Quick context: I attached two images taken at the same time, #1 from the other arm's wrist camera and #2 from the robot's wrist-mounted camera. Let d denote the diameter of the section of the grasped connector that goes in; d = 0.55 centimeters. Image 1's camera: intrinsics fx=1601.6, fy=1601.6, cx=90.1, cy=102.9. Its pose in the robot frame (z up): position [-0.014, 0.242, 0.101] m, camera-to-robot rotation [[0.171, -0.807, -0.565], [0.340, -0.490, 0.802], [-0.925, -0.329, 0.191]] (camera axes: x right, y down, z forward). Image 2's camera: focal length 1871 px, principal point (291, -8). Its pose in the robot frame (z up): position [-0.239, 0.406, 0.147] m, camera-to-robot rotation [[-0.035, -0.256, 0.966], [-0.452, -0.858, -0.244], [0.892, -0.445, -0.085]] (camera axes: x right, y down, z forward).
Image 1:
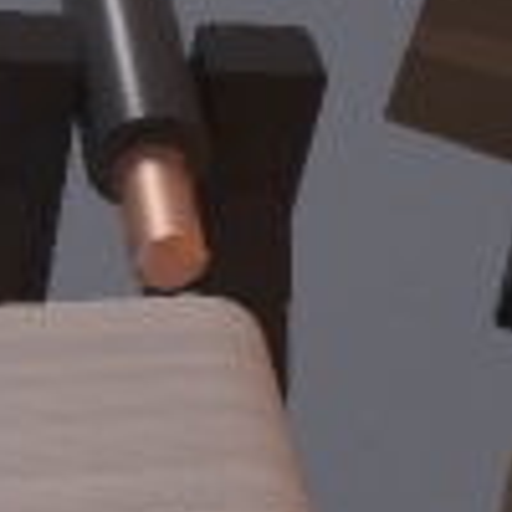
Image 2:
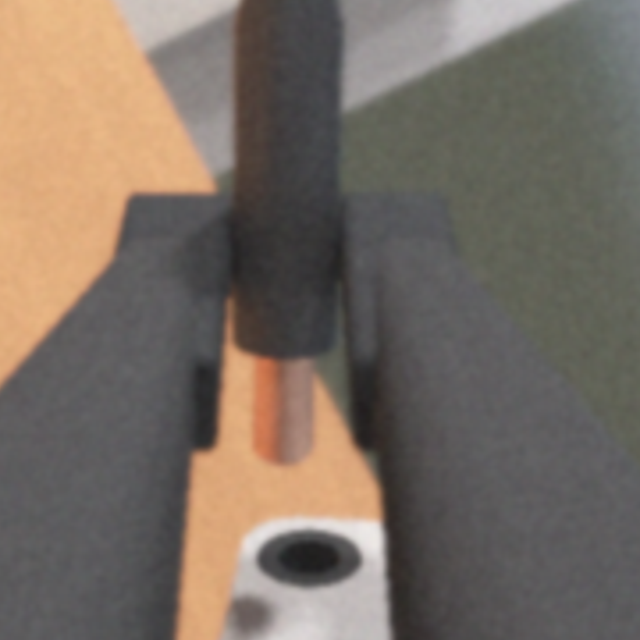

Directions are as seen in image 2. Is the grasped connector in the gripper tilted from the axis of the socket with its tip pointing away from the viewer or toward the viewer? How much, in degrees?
Toward, 5.3 degrees

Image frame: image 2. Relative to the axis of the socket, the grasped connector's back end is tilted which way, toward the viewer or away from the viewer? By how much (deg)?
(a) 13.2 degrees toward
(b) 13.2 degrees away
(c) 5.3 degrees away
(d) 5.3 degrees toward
c

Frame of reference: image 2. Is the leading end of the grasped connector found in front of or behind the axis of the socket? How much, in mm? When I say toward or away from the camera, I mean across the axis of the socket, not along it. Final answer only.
In front, 0.1 mm

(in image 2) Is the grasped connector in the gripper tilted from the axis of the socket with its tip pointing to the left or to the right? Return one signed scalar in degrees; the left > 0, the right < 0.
0.8
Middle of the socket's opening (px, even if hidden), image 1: (159, 373)
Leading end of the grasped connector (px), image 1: (170, 270)
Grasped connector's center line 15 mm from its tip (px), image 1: (141, 127)
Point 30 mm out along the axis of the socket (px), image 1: (103, 103)
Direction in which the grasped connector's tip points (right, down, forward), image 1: [0.12, 0.66, -0.74]
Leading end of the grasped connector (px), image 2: (283, 457)
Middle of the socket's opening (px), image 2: (309, 557)
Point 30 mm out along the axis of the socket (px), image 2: (310, 252)
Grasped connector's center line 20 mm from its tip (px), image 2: (286, 243)
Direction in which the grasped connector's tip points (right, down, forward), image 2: [-0.01, 0.99, 0.17]
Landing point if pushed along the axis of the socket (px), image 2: (283, 558)
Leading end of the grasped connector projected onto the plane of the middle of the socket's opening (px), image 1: (194, 375)

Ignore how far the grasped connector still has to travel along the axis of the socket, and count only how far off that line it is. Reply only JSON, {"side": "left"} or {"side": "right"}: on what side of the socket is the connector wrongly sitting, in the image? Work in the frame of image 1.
{"side": "right"}
